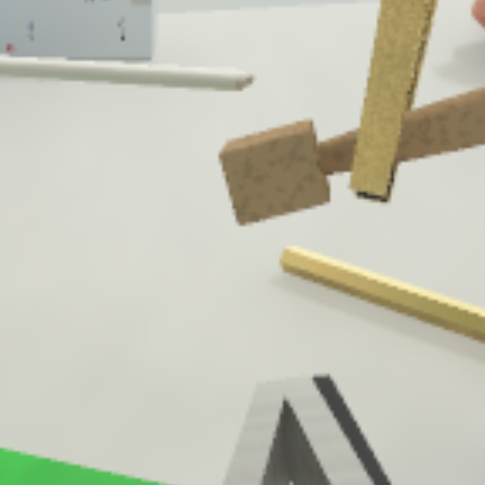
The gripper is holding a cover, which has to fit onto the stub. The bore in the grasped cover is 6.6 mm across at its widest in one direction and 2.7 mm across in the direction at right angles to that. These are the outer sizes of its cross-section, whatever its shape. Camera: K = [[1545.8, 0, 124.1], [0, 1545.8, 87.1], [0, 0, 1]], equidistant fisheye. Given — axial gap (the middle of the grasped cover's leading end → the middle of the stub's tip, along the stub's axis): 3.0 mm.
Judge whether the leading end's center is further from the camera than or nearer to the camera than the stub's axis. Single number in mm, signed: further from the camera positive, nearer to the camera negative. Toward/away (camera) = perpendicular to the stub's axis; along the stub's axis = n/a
-12

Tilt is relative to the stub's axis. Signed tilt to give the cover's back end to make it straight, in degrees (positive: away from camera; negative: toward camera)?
-13.0°

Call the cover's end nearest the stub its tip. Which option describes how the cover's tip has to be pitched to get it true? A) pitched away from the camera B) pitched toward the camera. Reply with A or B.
A

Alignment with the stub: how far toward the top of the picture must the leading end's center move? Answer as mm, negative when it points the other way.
13

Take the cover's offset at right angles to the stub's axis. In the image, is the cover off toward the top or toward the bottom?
Bottom

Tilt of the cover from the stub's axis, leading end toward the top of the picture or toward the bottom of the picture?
down

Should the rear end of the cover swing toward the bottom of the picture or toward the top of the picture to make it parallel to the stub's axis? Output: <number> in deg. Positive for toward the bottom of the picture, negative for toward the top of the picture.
19.0

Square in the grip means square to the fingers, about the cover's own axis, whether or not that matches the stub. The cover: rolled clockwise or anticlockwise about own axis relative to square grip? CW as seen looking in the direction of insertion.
anticlockwise

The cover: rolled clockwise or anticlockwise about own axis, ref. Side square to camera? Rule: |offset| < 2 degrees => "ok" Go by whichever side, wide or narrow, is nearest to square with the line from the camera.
anticlockwise
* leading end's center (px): [232, 182]
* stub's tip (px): [247, 81]
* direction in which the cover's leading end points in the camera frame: [-0.95, 0.26, 0.16]
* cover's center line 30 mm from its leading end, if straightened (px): [467, 202]
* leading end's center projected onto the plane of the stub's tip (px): [209, 180]
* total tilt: 22.9 degrees
